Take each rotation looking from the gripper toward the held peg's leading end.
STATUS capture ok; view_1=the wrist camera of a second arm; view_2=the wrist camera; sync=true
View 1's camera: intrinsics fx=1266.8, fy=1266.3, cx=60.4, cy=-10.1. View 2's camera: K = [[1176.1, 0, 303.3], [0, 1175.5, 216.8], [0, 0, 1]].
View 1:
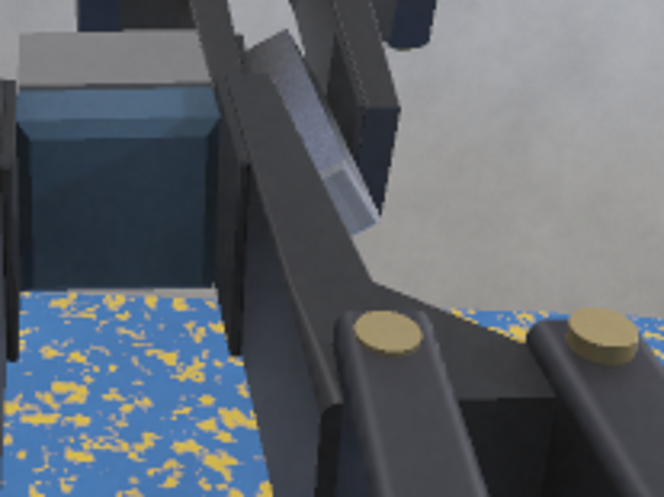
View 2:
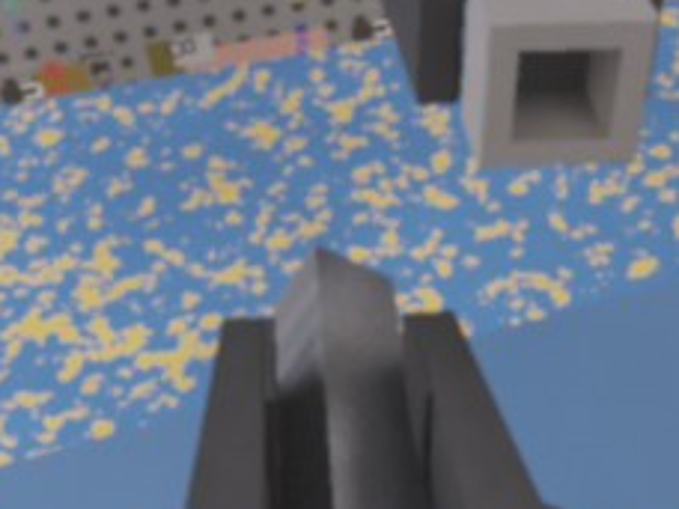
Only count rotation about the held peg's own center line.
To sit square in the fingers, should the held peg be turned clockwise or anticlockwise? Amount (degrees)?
30.2 degrees anticlockwise
